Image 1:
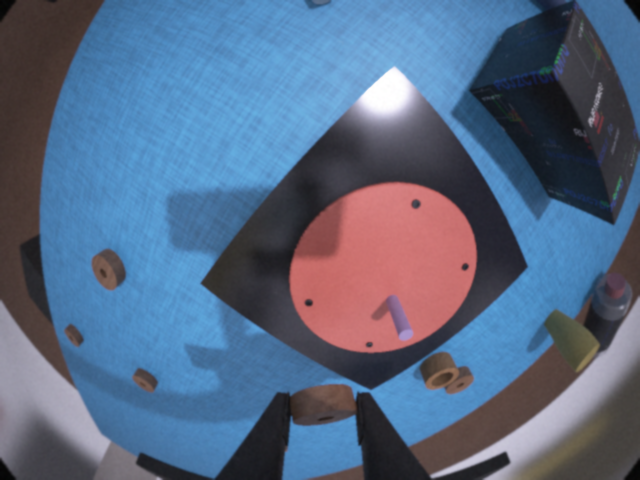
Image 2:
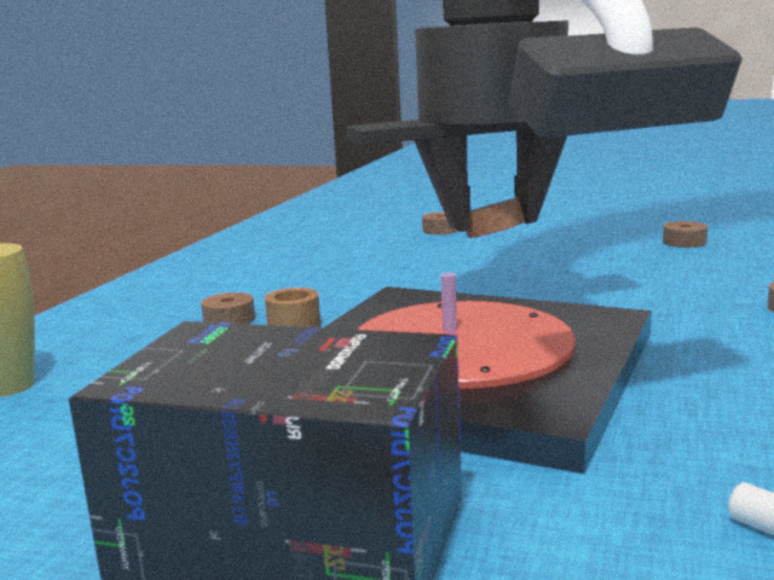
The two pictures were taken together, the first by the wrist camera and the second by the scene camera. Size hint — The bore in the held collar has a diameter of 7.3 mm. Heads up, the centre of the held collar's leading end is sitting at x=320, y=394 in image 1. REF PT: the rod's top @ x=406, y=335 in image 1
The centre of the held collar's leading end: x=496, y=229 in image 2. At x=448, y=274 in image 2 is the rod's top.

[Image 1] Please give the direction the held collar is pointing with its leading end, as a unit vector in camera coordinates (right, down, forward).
[-0.17, -0.57, 0.80]
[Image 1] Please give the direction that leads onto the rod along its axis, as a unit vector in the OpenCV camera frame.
[0.01, -0.38, 0.93]
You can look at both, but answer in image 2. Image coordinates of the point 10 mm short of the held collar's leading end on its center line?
x=490, y=209
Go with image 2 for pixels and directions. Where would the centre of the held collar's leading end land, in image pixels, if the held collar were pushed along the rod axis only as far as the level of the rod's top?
x=496, y=250
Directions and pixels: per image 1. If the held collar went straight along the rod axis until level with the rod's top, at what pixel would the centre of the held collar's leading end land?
x=321, y=377
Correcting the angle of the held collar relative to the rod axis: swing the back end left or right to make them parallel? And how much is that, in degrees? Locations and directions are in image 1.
left, 7°
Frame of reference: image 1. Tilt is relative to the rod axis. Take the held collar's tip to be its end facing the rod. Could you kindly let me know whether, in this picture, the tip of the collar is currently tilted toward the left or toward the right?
The tip is tilted toward the left.
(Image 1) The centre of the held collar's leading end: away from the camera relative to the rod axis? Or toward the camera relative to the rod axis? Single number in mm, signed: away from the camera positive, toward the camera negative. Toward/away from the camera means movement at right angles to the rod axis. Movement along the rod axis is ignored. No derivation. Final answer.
+19.0
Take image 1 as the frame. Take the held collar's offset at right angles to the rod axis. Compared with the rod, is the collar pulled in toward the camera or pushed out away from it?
Pushed out
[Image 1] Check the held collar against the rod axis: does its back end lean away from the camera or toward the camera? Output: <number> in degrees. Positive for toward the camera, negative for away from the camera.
-15
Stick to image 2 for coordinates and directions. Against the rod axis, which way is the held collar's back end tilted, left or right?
left
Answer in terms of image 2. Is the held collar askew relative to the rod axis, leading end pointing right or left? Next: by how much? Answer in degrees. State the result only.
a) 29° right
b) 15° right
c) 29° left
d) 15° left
b
